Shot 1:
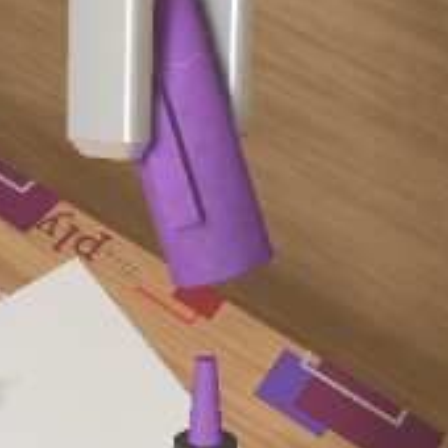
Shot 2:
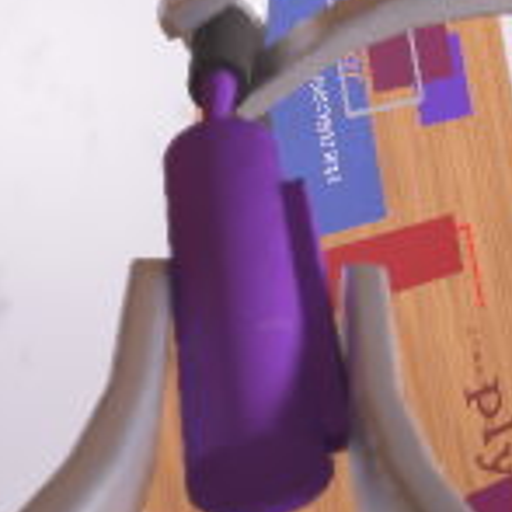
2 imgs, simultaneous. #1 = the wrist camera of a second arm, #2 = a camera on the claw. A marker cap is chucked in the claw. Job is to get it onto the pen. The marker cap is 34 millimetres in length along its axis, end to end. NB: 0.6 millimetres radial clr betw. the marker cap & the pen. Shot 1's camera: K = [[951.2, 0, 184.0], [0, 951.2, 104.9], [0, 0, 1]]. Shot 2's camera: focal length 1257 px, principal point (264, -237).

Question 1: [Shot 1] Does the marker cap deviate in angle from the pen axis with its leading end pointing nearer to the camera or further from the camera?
nearer

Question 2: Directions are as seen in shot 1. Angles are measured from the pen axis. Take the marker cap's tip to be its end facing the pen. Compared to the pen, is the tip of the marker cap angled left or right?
Right.

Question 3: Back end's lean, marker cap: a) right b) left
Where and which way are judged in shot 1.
b

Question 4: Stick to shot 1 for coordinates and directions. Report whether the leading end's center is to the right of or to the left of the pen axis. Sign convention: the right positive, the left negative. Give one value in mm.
2

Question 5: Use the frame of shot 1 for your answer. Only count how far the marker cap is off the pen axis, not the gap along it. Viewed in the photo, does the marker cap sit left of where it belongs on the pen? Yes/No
No

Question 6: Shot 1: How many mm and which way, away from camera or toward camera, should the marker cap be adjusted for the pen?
3 mm away from the camera.

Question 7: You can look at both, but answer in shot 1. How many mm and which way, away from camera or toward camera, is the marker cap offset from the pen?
3 mm toward the camera.
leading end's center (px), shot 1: (224, 271)
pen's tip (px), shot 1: (205, 358)
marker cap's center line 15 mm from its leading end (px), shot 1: (186, 147)
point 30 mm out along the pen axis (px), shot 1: (207, 108)
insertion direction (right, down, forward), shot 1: [0.00, 1.00, 0.04]
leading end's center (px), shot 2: (220, 156)
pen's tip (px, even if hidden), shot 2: (214, 128)
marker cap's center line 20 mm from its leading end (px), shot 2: (241, 324)
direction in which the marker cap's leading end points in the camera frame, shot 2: [-0.12, -0.49, 0.86]
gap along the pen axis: 11 mm
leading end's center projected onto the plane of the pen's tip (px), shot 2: (225, 103)
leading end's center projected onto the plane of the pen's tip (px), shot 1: (223, 366)

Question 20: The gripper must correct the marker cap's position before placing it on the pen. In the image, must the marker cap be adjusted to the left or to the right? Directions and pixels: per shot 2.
To the left
